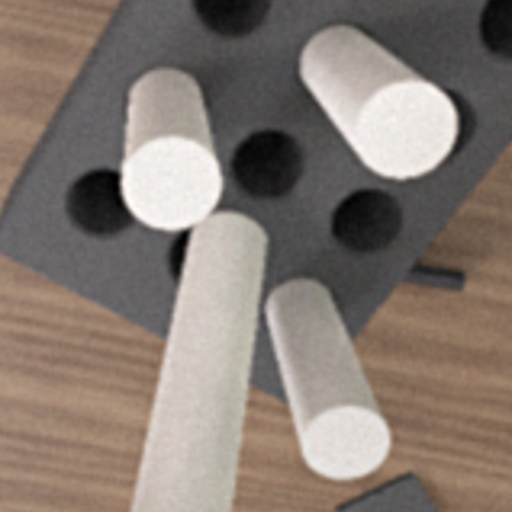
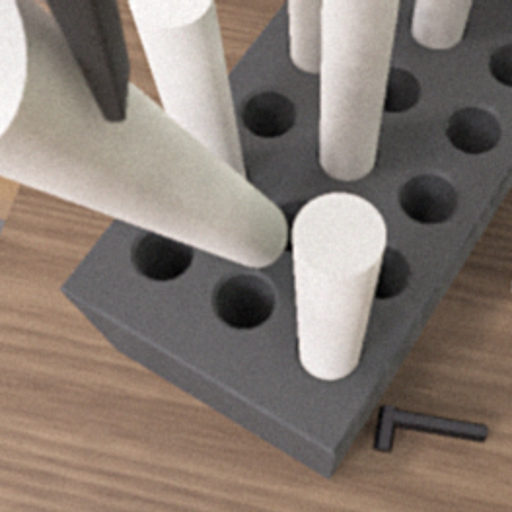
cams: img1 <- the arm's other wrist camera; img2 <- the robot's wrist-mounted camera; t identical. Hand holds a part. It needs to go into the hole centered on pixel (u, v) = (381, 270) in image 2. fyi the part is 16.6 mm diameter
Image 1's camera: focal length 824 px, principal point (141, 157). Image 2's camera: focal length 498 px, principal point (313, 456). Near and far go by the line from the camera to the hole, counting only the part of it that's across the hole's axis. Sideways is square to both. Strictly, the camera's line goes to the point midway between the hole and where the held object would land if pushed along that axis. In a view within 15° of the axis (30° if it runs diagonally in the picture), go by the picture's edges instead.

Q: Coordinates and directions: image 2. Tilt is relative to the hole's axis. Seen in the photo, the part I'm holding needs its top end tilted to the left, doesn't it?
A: No
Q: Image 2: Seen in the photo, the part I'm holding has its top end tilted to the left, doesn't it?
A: Yes
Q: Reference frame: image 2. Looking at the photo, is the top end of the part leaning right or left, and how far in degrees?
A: Left, 11°
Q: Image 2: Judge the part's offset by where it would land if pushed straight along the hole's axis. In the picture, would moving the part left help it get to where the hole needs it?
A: No
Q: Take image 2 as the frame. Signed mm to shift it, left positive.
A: -34 mm
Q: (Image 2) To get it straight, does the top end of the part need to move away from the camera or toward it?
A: Away
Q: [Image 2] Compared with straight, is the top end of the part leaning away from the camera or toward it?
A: Toward
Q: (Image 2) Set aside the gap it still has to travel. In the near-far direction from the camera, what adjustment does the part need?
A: Move it nearer the camera.
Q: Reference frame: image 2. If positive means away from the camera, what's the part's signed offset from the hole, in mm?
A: +2 mm
